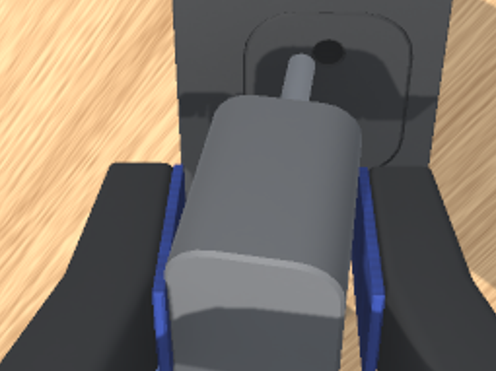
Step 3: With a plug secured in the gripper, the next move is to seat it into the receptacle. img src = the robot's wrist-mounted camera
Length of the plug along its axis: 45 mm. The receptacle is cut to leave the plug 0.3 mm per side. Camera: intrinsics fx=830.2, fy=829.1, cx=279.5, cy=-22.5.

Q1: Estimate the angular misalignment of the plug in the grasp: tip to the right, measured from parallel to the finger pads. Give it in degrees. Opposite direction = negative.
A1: 9
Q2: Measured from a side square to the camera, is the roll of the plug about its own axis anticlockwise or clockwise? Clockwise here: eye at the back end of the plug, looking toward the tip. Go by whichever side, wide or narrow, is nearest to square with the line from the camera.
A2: Anticlockwise
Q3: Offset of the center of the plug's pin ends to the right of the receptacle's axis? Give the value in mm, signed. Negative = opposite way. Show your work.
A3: Tip at [300, 105], receptacle at [325, 98]
Gap along the axis ≈ 2.5 mm
Pushed straight in, it lands at [300, 96]
Its miss has a component of 25.2 px to the left
Scale that way ≈ 5.78 px/mm
Offset = 25.2 / 5.78 = 4.4 mm
Answer: -4.4
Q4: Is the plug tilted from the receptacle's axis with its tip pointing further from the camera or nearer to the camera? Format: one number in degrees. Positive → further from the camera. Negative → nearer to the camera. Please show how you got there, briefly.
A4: If it were straight, the plug would be seen about 39° from end-on
It's seen about 42° from end-on
Its back end leans 42 - 39 = 3° further from the camera, so its tip points nearer to the camera
Answer: -3
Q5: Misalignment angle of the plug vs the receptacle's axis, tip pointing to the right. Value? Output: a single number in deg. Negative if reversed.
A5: 9
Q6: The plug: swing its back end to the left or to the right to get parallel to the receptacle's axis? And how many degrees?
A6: 9° right
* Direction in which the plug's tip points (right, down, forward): [0.15, -0.54, 0.83]
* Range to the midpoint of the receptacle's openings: 14.6 cm
